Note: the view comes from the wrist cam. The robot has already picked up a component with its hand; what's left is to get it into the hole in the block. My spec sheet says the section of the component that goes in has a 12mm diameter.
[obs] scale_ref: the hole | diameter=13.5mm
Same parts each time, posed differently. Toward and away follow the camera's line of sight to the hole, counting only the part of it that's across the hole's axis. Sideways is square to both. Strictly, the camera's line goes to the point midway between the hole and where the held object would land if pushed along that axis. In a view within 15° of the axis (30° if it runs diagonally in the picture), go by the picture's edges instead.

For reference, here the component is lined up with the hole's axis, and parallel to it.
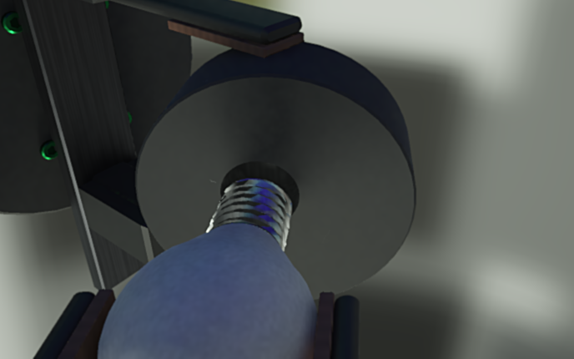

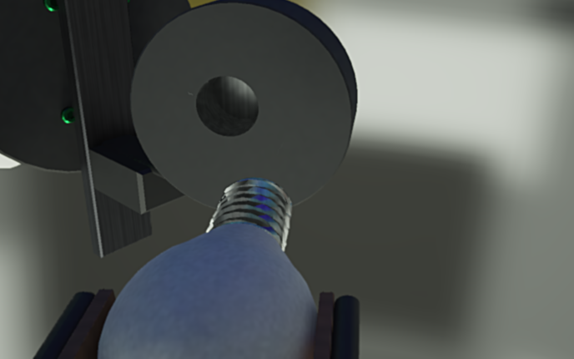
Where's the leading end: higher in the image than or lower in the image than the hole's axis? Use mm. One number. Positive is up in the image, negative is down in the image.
-8.3
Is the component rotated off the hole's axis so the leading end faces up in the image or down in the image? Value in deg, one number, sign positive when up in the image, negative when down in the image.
+10
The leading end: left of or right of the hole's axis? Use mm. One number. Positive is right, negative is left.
+12.9
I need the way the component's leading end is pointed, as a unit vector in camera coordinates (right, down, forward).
[-0.01, -0.45, 0.89]

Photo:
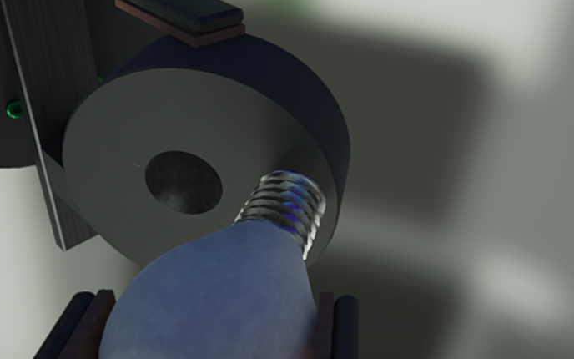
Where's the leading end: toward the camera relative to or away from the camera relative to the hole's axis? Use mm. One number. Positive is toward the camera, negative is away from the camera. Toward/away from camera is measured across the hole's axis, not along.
+9.5
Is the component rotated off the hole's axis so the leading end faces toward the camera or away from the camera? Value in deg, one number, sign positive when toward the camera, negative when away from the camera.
+7
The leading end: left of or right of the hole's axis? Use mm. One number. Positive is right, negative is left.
+17.0
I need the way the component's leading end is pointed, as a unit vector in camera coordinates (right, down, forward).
[0.22, -0.53, 0.82]

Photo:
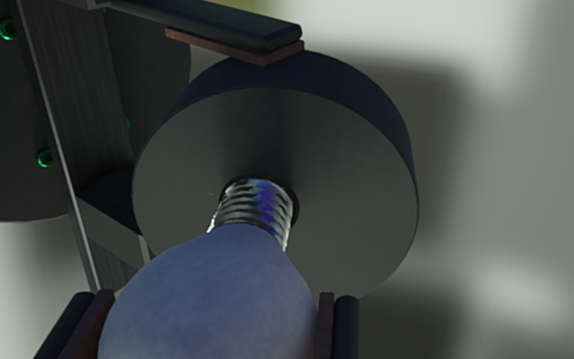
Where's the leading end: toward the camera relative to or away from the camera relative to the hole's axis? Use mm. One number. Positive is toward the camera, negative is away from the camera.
+0.5
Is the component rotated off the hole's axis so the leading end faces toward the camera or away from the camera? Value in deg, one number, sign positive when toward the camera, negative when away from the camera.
0
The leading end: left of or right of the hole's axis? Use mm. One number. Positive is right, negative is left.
-0.3
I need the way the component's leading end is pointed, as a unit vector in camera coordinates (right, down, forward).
[-0.01, -0.45, 0.89]

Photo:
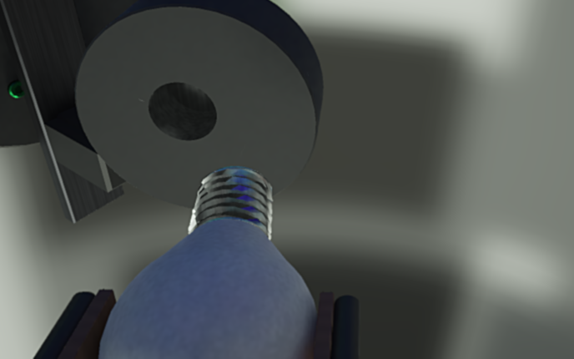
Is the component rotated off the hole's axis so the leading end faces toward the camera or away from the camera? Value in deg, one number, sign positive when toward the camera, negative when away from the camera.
+1
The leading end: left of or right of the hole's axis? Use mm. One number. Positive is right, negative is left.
+14.4
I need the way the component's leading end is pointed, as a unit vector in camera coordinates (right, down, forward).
[-0.13, -0.55, 0.82]

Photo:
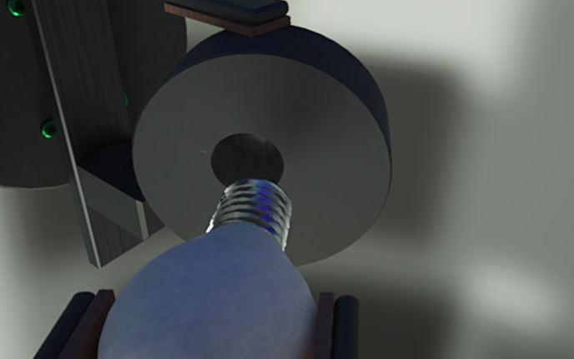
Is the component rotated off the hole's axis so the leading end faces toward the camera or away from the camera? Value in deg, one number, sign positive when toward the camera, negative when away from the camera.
0
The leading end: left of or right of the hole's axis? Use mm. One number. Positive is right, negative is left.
+3.8
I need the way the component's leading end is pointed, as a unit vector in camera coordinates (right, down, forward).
[-0.01, -0.45, 0.89]

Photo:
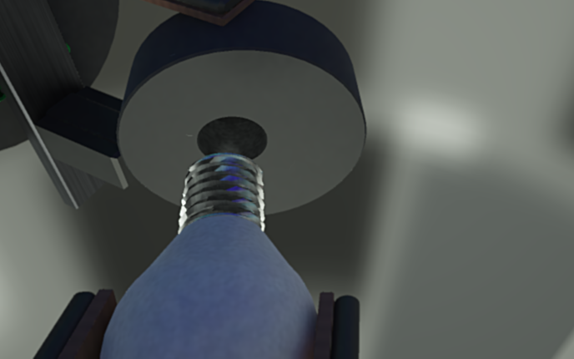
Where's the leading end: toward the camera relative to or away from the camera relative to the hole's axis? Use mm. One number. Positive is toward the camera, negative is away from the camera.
+10.9
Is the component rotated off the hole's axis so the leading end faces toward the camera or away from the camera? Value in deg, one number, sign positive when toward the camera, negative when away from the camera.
0
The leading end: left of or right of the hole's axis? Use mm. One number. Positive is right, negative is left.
-1.1
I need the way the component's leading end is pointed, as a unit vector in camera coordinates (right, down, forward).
[-0.17, -0.68, 0.72]

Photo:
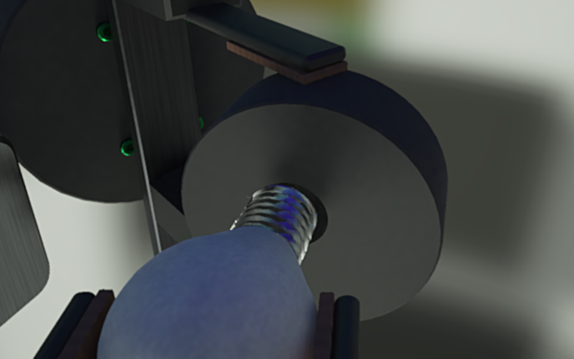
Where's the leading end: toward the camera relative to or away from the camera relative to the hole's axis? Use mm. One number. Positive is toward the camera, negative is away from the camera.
+3.5
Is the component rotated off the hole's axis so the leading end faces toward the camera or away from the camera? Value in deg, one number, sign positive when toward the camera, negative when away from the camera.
-2
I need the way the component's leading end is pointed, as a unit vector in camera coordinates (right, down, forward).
[0.15, -0.40, 0.91]
